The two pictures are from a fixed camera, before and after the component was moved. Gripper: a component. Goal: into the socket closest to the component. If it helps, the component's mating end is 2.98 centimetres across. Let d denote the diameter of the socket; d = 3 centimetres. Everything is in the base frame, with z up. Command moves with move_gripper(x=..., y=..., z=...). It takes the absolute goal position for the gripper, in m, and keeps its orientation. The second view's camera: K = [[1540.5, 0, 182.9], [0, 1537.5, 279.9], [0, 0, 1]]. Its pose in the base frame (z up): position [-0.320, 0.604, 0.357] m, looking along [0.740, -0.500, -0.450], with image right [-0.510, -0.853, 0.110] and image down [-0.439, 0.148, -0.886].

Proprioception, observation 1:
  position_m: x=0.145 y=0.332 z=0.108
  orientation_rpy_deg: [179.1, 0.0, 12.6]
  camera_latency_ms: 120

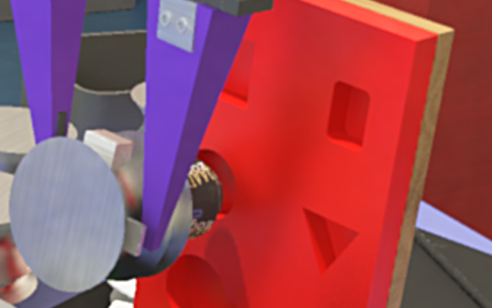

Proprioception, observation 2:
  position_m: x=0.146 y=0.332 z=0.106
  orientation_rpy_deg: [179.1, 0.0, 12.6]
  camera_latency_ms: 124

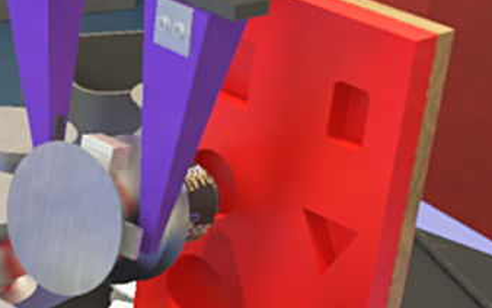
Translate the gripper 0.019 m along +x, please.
move_gripper(x=0.165, y=0.332, z=0.106)

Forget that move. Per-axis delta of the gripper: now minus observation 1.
x=0.001 y=0.000 z=-0.002
